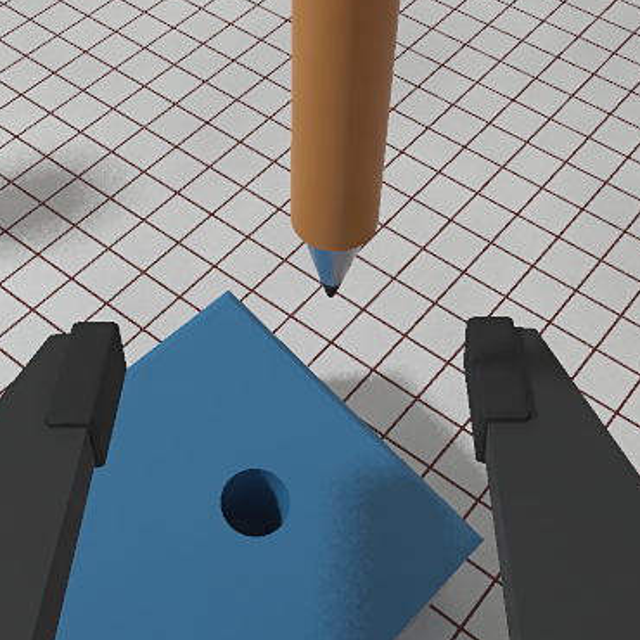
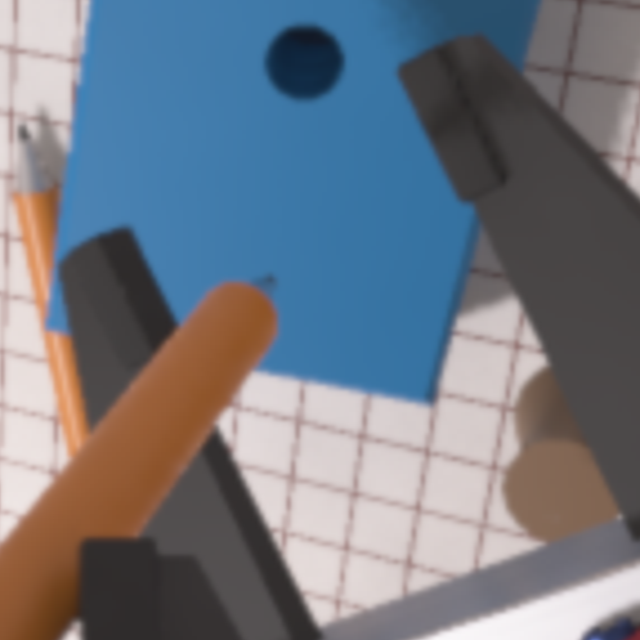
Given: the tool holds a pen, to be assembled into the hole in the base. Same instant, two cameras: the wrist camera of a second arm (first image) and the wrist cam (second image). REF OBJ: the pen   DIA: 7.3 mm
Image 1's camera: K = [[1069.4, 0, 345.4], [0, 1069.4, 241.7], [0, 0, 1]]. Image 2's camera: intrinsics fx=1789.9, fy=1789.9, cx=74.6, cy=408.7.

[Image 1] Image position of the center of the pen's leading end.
(330, 294)
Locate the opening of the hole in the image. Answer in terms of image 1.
(255, 502)
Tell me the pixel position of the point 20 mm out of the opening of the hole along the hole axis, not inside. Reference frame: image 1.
(272, 451)
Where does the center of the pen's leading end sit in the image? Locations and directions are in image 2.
(270, 278)
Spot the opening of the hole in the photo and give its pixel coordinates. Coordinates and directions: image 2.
(304, 62)
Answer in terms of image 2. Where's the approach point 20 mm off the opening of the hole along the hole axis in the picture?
(293, 115)
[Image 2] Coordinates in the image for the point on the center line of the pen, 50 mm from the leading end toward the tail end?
(78, 529)
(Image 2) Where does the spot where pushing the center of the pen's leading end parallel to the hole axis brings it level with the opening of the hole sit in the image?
(310, 70)
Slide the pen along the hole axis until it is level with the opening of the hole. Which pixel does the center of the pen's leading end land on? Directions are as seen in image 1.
(255, 511)
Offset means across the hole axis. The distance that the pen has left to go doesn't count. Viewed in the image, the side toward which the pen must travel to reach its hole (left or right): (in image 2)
Left
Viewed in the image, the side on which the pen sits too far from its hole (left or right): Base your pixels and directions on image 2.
Right
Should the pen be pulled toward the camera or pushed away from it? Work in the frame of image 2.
pulled
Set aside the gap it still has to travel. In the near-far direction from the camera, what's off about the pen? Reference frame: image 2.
It's too far from the camera.
